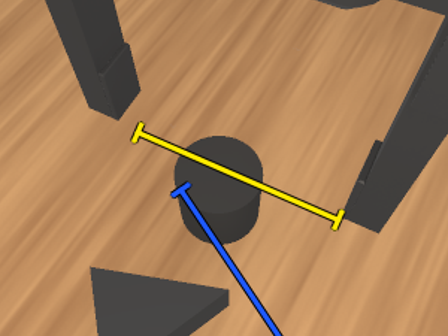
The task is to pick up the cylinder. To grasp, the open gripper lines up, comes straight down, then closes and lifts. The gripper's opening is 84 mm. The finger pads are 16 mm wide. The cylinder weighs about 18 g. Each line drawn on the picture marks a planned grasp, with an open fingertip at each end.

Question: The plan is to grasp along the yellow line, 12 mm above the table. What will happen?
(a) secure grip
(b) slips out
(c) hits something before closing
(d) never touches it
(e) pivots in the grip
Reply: a
